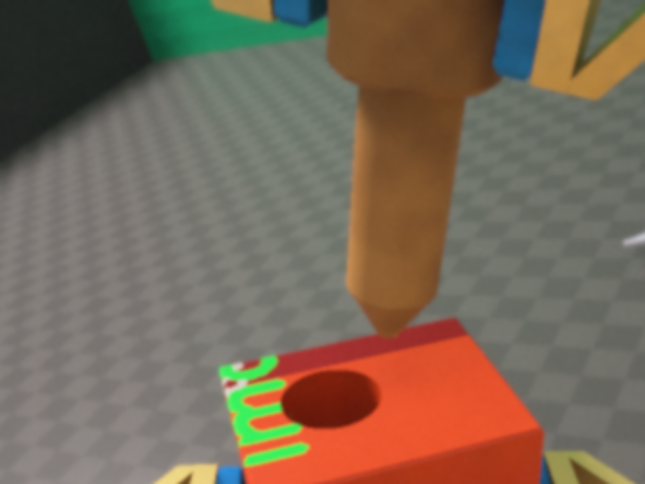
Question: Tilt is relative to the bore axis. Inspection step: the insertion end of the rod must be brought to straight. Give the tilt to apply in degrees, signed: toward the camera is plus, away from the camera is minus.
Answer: 2°
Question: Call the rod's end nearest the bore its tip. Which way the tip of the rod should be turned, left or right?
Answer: It should be turned to the right.
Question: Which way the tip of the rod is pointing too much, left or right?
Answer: It points too much to the left.
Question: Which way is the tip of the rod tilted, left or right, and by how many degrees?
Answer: Left, 8 degrees
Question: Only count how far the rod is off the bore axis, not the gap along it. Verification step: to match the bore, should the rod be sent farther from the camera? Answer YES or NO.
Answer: YES
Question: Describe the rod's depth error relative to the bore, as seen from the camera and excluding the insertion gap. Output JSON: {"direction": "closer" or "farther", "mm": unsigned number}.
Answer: {"direction": "closer", "mm": 2}
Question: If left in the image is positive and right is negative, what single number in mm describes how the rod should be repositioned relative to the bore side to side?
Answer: +5 mm
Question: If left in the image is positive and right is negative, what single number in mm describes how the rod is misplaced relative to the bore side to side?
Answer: -5 mm
